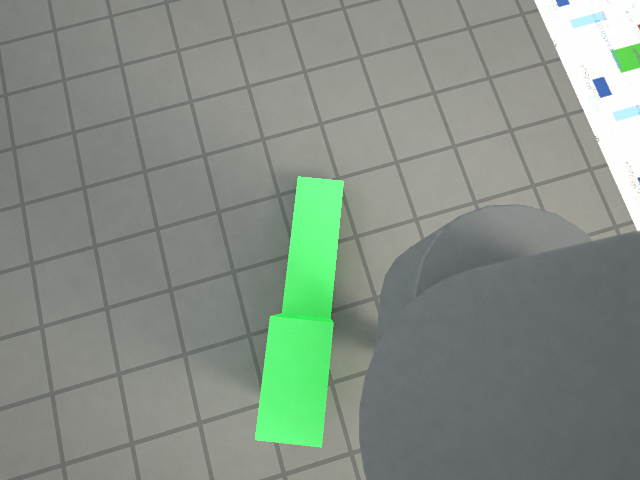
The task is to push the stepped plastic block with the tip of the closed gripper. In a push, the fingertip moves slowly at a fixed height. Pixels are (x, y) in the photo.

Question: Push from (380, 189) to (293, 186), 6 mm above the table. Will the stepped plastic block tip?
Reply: No.

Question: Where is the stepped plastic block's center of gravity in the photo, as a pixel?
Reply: (303, 330)
